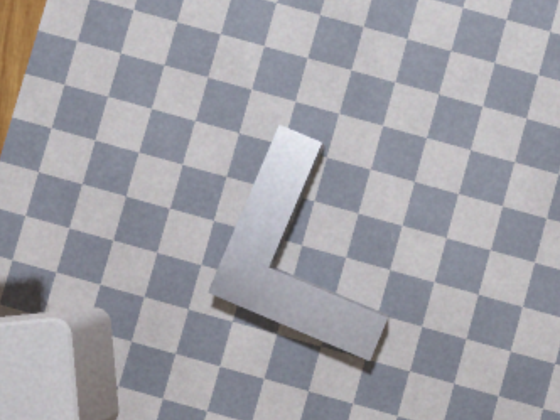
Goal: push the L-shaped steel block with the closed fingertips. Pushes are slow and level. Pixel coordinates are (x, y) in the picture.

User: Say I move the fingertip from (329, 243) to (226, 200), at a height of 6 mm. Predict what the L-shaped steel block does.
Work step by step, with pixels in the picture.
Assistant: In the picture, it goes mostly left.
The center of mass is at (289, 257).
The push's line passes above the center of mass.
Pushing left, above the center of mass, turns it counterclockwise.
Answer: It slides, and turns counterclockwise by about 25° (seen from above).
